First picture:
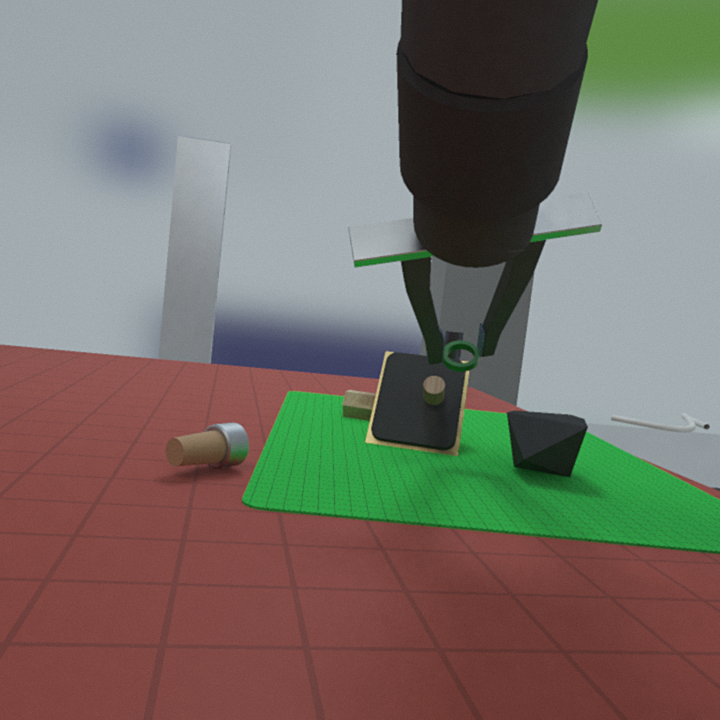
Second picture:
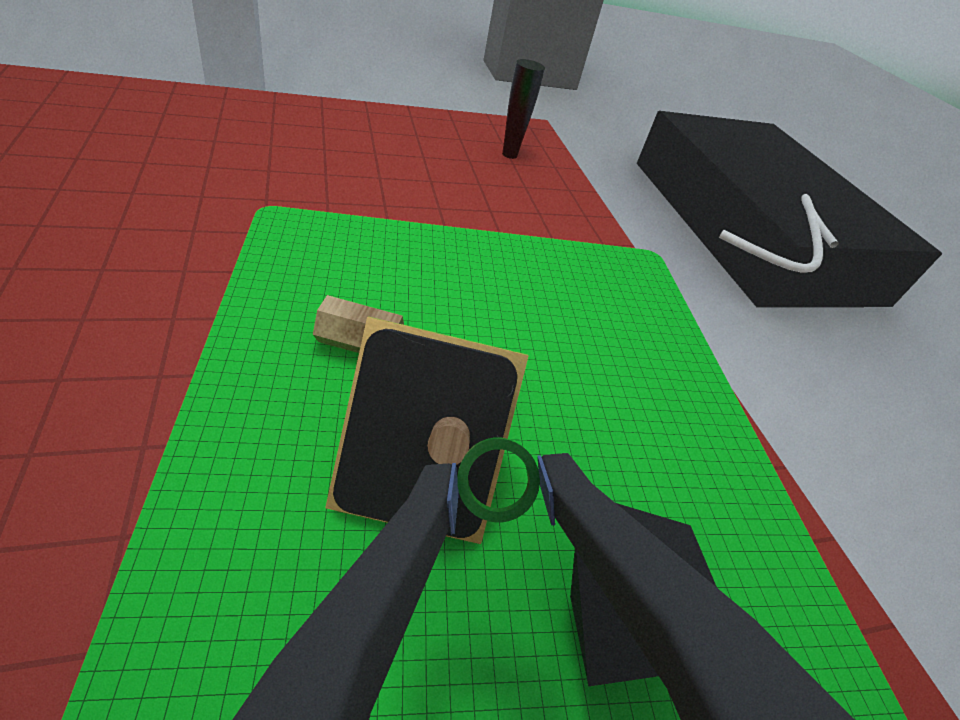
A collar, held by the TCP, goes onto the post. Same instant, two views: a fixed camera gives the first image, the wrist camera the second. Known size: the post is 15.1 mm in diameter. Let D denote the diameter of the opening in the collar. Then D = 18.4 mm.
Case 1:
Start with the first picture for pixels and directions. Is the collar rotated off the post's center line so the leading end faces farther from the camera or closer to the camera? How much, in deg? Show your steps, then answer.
If it were straight, the collar would be seen about 35° from end-on
It's seen about 45° from end-on
Its rear end leans 45 - 35 = 10° farther from the camera, so its leading end points closer to the camera
Final answer: closer, 10°

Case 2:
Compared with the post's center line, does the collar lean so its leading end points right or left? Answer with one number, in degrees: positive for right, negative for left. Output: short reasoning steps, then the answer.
Leading end at (460, 359)
10 mm back along its center line: (461, 348)
If it were straight, that would be at (461, 350)
The difference has a component of 0.4 px left
At about 1.53 px/mm, that's 0.4 / 1.53 = 0.3 mm
Its rear end leans asin(0.3 / 10) = 2° that way, so its leading end points right
Final answer: 2
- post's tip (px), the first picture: (434, 384)
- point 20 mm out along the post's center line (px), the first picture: (434, 369)
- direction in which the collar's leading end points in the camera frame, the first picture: [0.08, 0.70, 0.71]
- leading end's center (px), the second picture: (497, 477)
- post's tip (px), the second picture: (448, 446)
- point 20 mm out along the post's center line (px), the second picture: (444, 462)
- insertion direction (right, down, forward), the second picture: [0.00, -0.11, 0.99]
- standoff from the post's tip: 32.0 mm
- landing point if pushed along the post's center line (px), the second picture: (495, 449)
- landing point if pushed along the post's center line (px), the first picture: (458, 384)
